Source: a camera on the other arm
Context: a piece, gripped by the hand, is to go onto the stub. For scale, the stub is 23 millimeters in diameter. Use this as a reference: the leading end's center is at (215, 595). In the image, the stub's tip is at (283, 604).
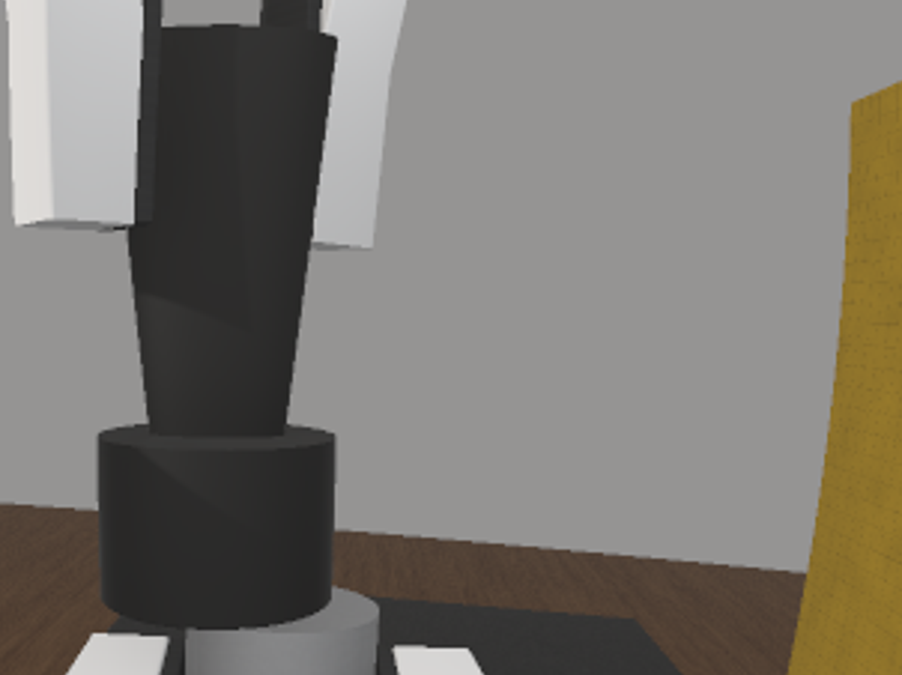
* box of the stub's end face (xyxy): [186, 580, 379, 633]
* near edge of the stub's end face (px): (285, 633)
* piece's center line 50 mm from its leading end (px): (219, 170)
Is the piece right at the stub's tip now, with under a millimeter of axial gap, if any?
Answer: yes
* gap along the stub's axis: 0.5 mm
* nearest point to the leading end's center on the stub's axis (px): (283, 600)
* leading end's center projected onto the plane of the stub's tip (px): (215, 599)
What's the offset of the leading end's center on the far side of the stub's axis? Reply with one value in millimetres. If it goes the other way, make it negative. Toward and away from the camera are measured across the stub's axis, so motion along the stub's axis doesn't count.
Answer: 1.2
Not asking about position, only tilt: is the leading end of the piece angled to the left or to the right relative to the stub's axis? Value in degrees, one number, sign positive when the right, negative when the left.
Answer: 1.4
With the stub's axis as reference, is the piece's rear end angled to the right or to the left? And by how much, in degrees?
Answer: left, 1.4°
